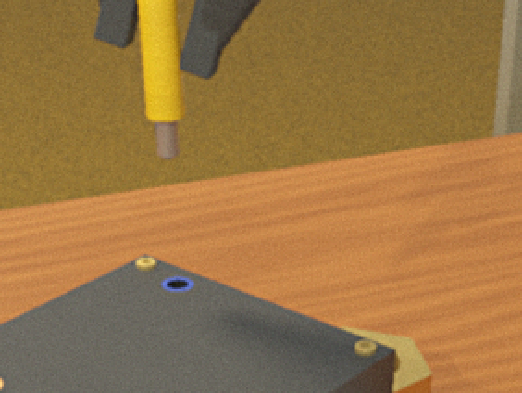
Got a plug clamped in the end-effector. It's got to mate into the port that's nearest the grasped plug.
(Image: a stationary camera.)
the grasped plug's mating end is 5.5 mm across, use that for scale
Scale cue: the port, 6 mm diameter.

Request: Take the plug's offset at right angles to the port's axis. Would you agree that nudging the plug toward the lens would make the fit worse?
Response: Yes

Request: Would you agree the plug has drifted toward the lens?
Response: Yes

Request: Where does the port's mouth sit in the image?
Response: (177, 284)

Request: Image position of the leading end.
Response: (168, 156)

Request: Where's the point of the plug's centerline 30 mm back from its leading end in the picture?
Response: (160, 40)

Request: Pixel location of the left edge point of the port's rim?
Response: (166, 284)

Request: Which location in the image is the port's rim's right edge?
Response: (188, 284)

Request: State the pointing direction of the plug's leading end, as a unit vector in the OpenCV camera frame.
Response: [0.01, 0.86, 0.50]

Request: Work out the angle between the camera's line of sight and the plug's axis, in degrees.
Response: 69 degrees

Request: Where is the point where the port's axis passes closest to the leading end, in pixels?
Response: (174, 150)

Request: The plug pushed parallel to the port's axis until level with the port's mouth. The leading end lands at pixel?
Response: (172, 291)
